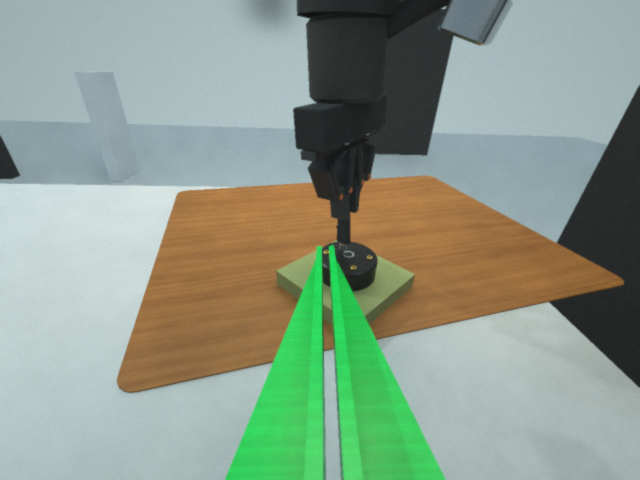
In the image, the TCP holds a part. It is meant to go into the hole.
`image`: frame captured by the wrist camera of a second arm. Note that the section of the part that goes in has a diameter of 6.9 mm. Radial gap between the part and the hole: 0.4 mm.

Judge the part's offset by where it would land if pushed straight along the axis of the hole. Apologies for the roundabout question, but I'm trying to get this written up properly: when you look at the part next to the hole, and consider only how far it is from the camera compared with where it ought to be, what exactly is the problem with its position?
It's too far from the camera

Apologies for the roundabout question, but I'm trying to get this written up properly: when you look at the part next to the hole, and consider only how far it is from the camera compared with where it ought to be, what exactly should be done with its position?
Move it closer to the camera

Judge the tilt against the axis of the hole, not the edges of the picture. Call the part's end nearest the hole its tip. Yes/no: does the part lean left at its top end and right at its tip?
yes

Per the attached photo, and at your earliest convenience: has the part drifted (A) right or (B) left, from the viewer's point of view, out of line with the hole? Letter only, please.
B

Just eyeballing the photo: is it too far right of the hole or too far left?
It's too far left.
